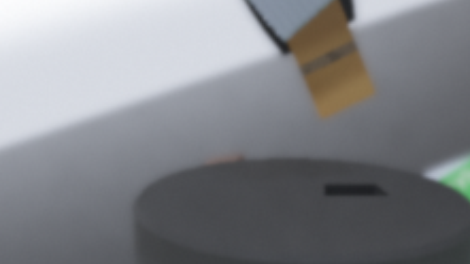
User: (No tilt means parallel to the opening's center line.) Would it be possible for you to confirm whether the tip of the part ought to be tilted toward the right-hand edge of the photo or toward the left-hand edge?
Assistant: It ought to be tilted toward the left-hand edge.
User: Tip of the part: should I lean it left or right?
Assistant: Left.
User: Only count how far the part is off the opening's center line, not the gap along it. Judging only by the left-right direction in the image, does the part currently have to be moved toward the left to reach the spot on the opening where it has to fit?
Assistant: No
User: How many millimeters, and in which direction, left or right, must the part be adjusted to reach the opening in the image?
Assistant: 1.1 mm, right
